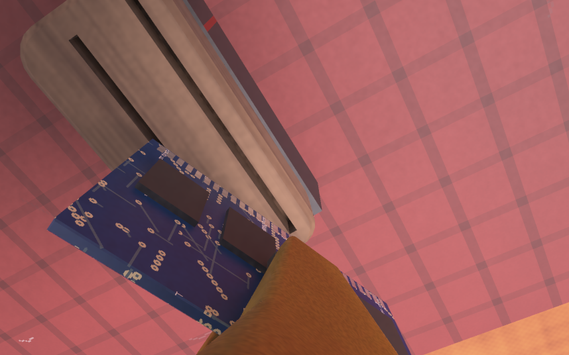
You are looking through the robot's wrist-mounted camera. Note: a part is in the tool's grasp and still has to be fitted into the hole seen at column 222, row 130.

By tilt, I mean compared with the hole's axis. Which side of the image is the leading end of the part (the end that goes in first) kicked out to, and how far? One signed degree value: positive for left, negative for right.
-2°
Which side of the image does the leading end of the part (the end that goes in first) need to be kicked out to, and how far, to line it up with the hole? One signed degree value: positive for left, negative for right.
2°
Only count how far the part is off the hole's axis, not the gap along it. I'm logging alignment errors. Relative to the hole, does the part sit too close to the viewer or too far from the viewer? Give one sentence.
It sits too far from the viewer.
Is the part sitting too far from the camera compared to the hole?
Yes
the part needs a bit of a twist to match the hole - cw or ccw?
cw
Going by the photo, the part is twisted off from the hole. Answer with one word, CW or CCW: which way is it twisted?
CCW
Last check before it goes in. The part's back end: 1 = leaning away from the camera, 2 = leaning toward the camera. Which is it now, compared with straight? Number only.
2
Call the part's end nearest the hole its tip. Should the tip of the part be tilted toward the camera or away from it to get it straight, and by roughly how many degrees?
Toward the camera, 8°
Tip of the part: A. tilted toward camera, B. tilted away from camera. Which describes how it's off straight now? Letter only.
B
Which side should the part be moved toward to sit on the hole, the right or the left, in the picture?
left
